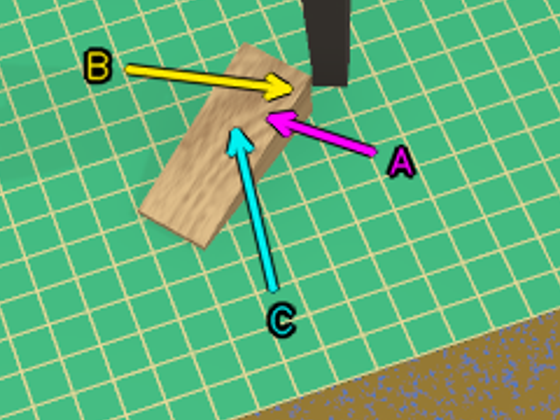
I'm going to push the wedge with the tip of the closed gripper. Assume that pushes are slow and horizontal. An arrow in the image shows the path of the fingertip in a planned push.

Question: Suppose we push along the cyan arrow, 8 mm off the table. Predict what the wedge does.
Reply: It slides, and turns clockwise by about 25° (seen from above).
